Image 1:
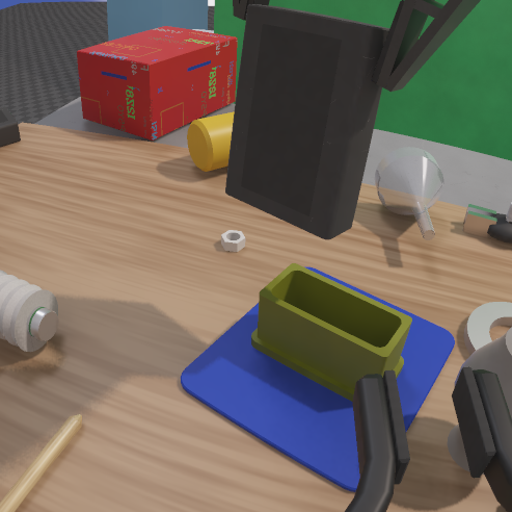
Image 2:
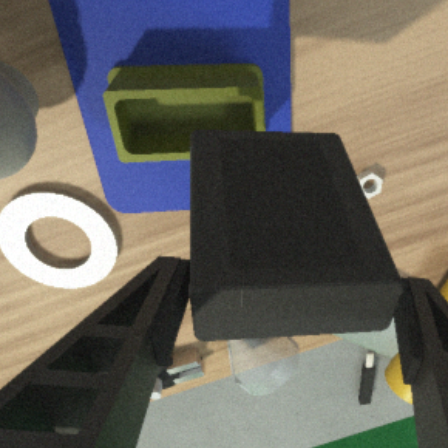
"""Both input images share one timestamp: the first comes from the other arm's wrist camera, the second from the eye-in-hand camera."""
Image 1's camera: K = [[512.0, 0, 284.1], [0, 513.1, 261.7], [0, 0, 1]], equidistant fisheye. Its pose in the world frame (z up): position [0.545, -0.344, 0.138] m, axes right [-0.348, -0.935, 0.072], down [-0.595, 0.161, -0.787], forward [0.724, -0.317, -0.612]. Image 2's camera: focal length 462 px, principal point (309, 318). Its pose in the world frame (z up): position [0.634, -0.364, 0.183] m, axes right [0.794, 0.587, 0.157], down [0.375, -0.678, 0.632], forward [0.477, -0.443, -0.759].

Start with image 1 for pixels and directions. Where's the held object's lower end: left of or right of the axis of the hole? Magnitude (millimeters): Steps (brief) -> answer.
Leading end at (286, 209), hole at (335, 306)
Gap along the axis ≈ 27.3 mm
Pushed straight in, it lands at (280, 277)
Its miss has a component of 58.9 px left
Scale that way ≈ 2.99 px/mm
Offset = 58.9 / 2.99 = 19.7 mm
=> Left, 19.7 mm

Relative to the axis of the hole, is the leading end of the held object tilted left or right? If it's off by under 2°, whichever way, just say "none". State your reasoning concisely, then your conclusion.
Leading end at (286, 209)
50 mm back along its center line: (312, 49)
If it were straight, that would be at (300, 51)
The difference has a component of 10.9 px right
At about 3.68 px/mm, that's 10.9 / 3.68 = 3.0 mm
Its rear end leans asin(3.0 / 50) = 3° that way, so its leading end points left
=> Left

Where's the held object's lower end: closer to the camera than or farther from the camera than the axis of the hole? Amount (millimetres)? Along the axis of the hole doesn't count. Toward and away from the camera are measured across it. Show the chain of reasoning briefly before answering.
Image 1: leading end at (286, 209), hole at (335, 306)
Image 2: leading end at (267, 156), hole at (188, 125)
Let g be the gap along the axis, d the offset away from image 1's camera, and s the offset to the right in image 1
s ≈ -19.7 mm
In image 1 it looks 26.5 mm out along the axis: 0.74 g + 0.67 d + 0.05 s = 26.5
In image 2 it looks 21.8 mm across the axis (right is positive): 0.68 d - 0.74 s = 21.8
Solving: g = 27.5 mm, d = 10.6 mm
=> Farther, 10.6 mm

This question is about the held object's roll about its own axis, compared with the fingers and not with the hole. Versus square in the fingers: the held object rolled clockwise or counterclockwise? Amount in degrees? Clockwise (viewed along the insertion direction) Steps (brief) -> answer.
Across its leading end, its midline runs from (238, 188) to (340, 234)
Square in the fingers, that would run from (237, 188) to (340, 233)
So it's rolled about 1° clockwise
=> Clockwise, 1°

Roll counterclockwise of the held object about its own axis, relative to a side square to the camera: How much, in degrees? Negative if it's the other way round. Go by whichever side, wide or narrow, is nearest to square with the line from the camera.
-33

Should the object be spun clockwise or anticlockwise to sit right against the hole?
anticlockwise

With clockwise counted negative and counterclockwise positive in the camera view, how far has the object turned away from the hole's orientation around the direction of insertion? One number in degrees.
-4°

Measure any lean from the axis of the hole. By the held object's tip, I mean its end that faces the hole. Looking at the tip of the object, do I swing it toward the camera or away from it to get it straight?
Away

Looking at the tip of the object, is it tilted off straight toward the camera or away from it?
Toward

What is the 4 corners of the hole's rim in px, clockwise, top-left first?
(267, 292), (295, 268), (404, 319), (383, 350)

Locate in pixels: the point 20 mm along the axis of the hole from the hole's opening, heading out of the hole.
(344, 257)

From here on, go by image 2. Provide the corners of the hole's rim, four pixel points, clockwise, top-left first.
(112, 99), (254, 95), (257, 149), (125, 155)

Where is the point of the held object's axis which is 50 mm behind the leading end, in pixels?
(291, 278)

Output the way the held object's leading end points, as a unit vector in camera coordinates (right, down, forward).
[-0.16, -0.74, 0.65]

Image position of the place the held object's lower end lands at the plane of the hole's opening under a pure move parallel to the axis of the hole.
(259, 125)

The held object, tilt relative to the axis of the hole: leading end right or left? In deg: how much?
Left, 1°

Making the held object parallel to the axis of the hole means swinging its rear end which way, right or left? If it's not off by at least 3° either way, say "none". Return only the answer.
none
